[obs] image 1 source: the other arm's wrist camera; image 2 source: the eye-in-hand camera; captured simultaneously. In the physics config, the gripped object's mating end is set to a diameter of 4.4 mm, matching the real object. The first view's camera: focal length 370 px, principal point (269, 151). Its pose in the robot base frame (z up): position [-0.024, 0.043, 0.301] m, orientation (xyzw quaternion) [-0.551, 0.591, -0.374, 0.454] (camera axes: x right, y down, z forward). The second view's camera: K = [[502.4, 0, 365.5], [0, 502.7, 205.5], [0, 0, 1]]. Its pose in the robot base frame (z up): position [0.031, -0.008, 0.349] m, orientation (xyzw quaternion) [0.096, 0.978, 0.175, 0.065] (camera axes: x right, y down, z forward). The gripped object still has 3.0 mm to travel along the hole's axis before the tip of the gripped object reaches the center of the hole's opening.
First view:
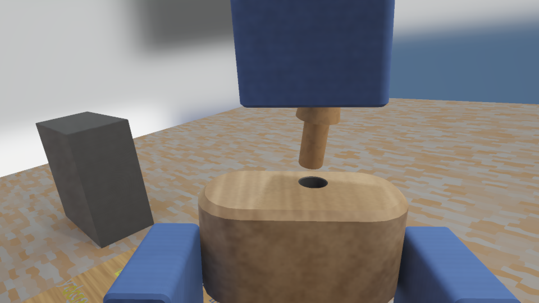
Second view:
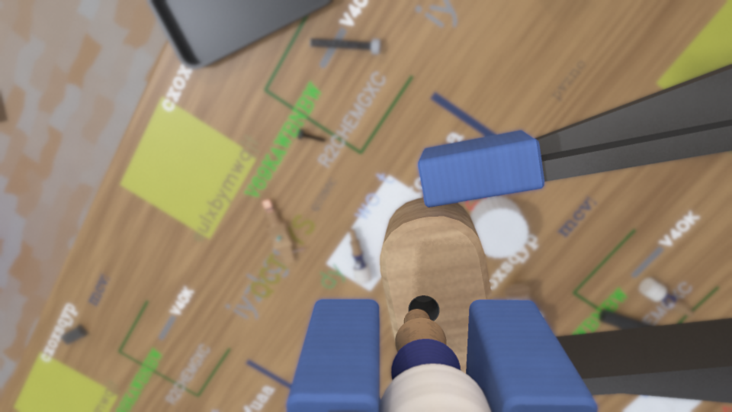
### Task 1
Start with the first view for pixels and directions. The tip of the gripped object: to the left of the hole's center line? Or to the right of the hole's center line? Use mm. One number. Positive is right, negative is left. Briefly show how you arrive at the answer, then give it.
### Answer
Leading end at (310, 164), hole at (313, 182)
Gap along the axis ≈ 3.0 mm
Pushed straight in, it lands at (309, 179)
Its miss has a component of 3.5 px left
Scale that way ≈ 5.46 px/mm
Offset = 3.5 / 5.46 = 0.6 mm
Answer: -0.6

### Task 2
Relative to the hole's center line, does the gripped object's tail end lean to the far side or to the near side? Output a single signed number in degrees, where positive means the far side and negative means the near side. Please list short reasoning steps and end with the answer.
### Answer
Leading end at (310, 164)
10 mm back along its center line: (318, 112)
If it were straight, that would be at (312, 110)
The difference has a component of 0.9 px to the near side
At about 1.3 px/mm, that's 0.9 / 1.3 = 0.7 mm
Its tail end leans asin(0.7 / 10) = 4° that way, so its leading end points to the far side
Answer: -4

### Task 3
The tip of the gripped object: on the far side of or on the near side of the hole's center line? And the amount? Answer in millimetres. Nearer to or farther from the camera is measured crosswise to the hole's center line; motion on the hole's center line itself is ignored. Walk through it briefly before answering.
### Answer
The first view: leading end at (310, 164), hole at (313, 182)
The second view: leading end at (416, 321), hole at (423, 309)
Let g be the gap along the axis, d the offset away from the first view's camera, and s the offset to the right in the first view
s ≈ -0.6 mm
In the first view it looks 3.2 mm out along the axis: 0.91 g + 0.4 d = 3.2
In the second view it looks -1.2 mm across the axis (right is positive): -1.0 d - 0.05 s = -1.2
Solving: g = 3.0 mm, d = 1.2 mm
Answer: Far side, 1.2 mm

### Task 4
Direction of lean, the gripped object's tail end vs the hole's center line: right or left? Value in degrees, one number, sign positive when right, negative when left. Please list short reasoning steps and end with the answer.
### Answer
Leading end at (310, 164)
10 mm back along its center line: (318, 112)
If it were straight, that would be at (312, 110)
The difference has a component of 5.7 px right
At about 5.81 px/mm, that's 5.7 / 5.81 = 1.0 mm
Its tail end leans asin(1.0 / 10) = 6° that way, so its leading end points left
Answer: 6
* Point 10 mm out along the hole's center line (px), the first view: (315, 129)
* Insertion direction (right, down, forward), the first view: [-0.01, 0.94, 0.33]
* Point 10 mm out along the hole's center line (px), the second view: (424, 337)
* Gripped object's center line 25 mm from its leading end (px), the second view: (429, 395)
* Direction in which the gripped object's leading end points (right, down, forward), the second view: [0.04, -0.12, 0.99]
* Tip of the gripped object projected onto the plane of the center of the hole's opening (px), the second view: (417, 313)
